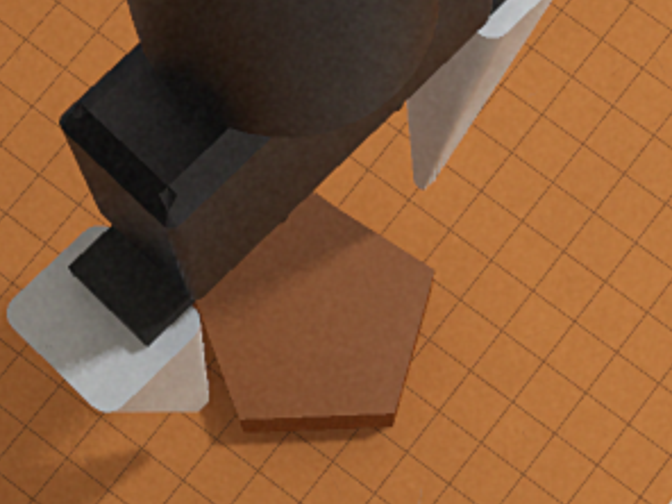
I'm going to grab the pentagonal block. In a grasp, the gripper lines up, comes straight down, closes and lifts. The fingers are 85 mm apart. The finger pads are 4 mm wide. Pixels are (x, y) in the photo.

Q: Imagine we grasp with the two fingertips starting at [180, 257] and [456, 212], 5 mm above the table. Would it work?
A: No
